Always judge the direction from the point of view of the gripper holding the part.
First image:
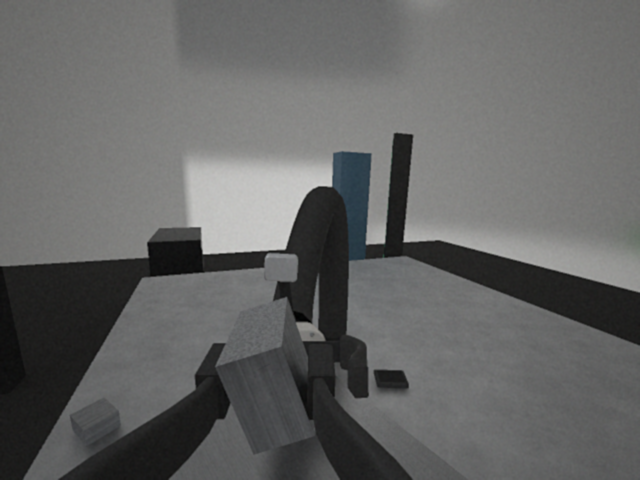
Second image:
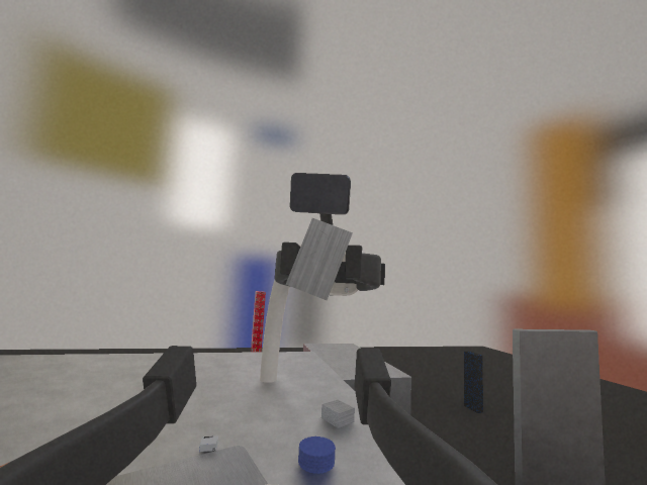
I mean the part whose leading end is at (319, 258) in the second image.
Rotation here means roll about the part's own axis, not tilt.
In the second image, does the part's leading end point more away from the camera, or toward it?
toward
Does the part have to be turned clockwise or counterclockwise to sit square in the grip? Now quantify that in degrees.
clockwise, 18°
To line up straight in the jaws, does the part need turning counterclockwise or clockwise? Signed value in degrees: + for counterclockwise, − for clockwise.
-18
